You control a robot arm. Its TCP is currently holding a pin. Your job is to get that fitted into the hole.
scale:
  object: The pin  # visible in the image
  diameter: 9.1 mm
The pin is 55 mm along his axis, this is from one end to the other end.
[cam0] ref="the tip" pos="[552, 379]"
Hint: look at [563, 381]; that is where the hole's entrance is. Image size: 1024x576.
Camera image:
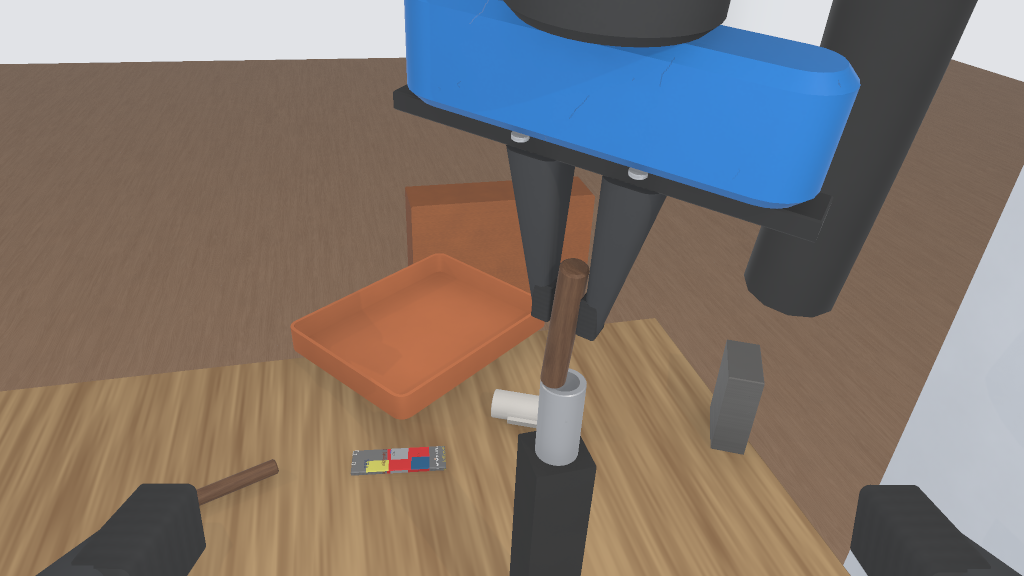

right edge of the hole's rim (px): [580, 382]
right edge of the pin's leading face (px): [563, 381]
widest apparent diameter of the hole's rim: 33 px
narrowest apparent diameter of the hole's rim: 21 px
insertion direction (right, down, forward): [-0.04, 0.85, 0.52]
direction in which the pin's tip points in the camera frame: [-0.08, 0.72, 0.69]
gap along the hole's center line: 1.2 mm
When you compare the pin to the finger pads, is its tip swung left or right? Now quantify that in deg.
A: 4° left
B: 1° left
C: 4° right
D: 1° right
A
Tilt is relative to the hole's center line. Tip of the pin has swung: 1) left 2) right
1
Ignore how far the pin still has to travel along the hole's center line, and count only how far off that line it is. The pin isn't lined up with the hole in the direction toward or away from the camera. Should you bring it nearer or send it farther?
Farther
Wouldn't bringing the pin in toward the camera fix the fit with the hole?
No
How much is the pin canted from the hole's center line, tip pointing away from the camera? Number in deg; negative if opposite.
12
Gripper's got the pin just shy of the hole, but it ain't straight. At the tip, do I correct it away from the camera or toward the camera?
Toward
